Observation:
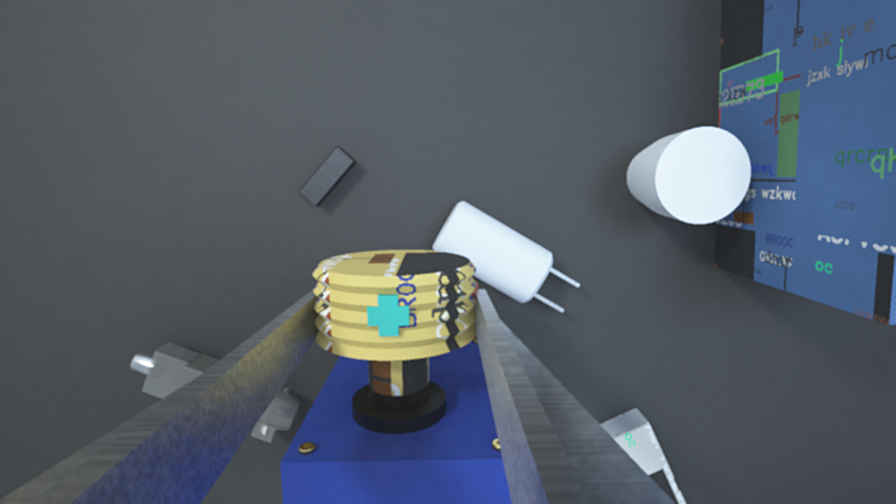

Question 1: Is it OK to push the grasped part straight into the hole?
Yes. It's lined up and straight, so push it straight in.
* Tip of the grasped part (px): (399, 383)
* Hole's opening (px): (399, 396)
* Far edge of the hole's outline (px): (399, 383)
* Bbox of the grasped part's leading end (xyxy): [370, 371, 427, 395]
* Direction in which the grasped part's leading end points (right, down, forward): [0.01, 0.99, 0.16]
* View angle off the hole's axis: 65 deg
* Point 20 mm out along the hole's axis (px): (397, 336)
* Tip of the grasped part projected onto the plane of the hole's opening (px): (399, 396)
